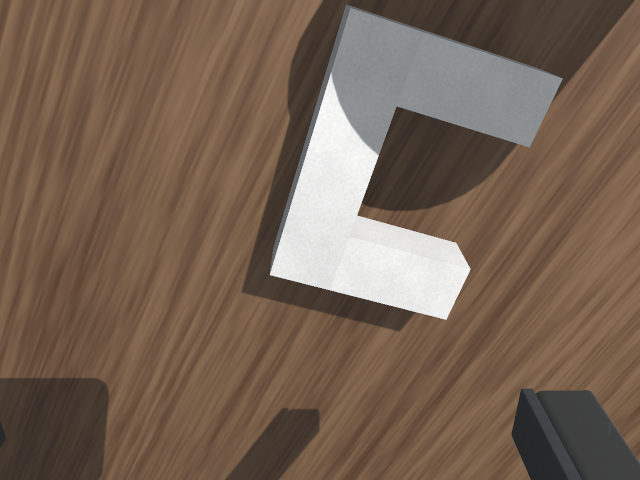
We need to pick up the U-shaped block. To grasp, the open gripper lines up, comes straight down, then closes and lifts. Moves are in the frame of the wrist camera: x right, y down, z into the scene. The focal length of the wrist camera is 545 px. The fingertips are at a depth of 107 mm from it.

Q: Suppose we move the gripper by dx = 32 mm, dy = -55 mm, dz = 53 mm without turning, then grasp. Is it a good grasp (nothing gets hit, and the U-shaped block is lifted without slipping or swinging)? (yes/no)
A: yes

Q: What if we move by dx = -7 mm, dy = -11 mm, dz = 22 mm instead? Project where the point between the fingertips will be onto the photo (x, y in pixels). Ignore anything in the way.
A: (241, 338)

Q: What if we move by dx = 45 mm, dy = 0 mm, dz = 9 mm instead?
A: (474, 399)

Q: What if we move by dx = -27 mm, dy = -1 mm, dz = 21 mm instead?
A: (155, 382)

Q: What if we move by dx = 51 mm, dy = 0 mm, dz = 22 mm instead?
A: (485, 383)

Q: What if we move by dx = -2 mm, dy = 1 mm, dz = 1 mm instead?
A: (251, 416)
